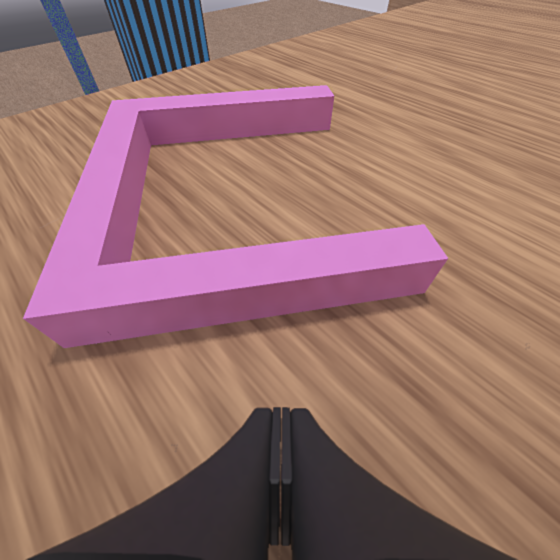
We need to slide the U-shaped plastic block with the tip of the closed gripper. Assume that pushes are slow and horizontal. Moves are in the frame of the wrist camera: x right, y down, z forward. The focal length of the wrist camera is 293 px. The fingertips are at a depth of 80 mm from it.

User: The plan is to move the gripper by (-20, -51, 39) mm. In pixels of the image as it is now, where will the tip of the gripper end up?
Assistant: (231, 256)

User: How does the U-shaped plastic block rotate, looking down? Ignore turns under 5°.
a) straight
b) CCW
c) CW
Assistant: a
